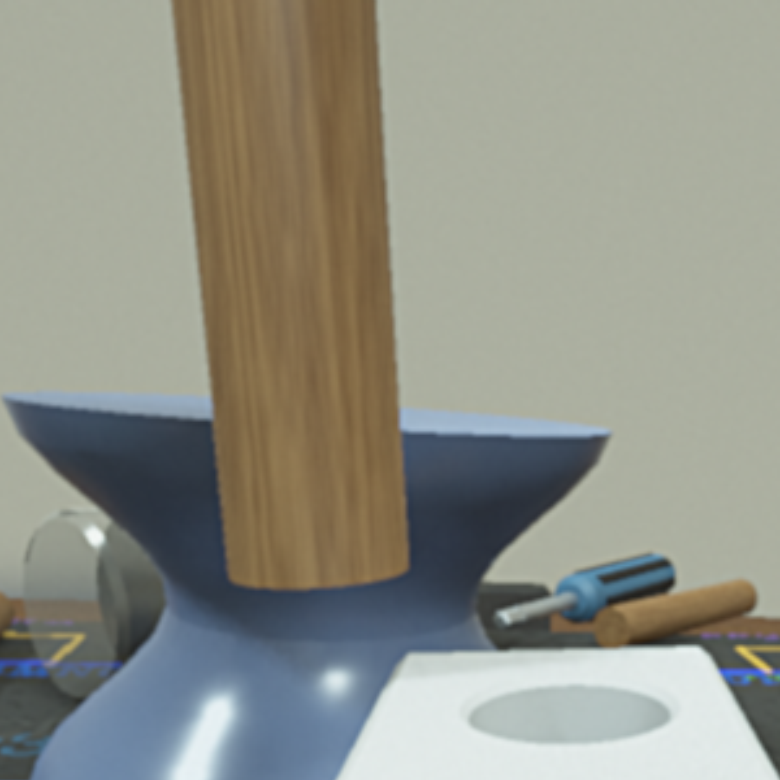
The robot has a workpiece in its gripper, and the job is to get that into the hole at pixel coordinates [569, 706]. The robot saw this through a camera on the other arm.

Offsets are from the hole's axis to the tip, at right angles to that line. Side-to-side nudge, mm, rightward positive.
19.6 mm
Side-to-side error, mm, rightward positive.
-19.6 mm
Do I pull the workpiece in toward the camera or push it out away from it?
Pull it in toward the camera, 16.0 mm.
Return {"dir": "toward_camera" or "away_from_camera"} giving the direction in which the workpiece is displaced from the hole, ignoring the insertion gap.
{"dir": "away_from_camera"}
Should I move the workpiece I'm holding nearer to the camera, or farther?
I should move it nearer.
